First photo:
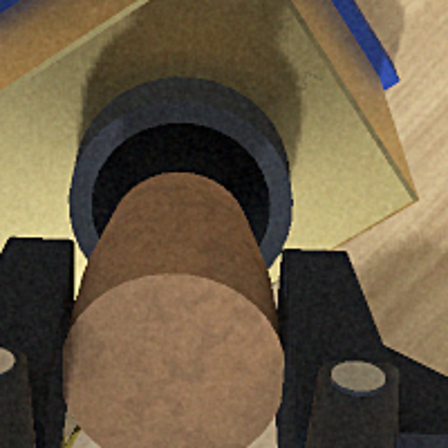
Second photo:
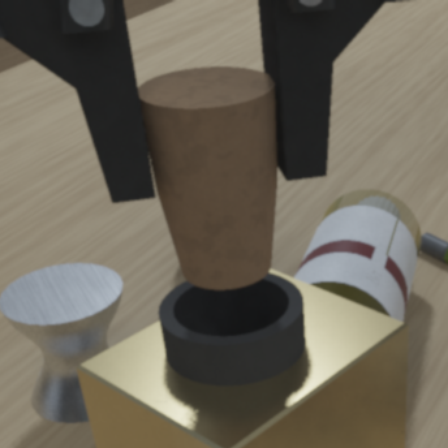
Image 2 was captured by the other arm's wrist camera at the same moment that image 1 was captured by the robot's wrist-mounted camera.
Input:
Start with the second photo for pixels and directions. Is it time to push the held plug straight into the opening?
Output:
Yes. It's lined up and straight, so push it straight in.
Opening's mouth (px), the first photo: (180, 207)
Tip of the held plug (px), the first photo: (179, 236)
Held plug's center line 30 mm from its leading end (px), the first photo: (173, 367)
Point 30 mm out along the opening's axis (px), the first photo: (175, 325)
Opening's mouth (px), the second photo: (231, 304)
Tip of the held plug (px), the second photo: (227, 267)
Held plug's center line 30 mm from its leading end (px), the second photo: (207, 96)
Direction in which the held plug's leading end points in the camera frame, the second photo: [0.03, 0.81, 0.58]
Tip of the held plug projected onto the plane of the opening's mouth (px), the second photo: (231, 303)
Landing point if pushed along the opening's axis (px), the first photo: (180, 211)

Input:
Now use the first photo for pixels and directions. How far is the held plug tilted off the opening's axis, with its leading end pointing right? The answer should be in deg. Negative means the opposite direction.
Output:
0
